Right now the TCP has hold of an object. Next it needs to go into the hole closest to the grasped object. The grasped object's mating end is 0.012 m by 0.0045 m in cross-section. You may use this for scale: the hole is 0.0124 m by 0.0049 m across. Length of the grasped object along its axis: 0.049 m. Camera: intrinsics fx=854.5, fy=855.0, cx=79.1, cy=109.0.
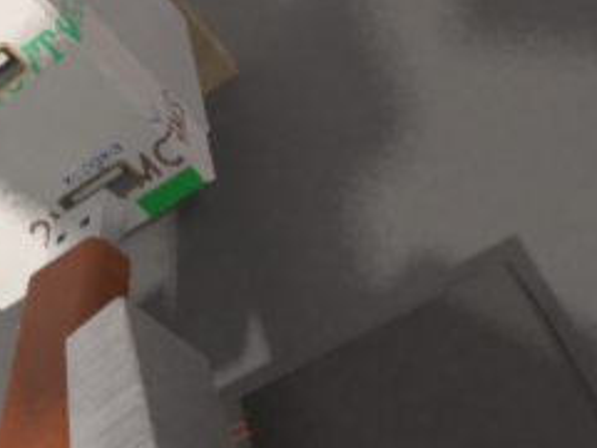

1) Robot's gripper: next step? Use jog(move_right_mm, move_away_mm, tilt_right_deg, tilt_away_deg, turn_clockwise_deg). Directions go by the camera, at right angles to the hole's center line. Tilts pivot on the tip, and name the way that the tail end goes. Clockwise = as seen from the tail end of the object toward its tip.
jog(2.1, -1.7, 6, -4, 6)
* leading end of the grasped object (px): (87, 212)
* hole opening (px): (100, 191)
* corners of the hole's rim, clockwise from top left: (60, 201), (121, 161), (141, 180), (80, 220)
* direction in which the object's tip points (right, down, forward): [0.10, -0.59, 0.80]
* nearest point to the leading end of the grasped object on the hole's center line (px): (100, 203)
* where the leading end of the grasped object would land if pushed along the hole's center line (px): (87, 200)
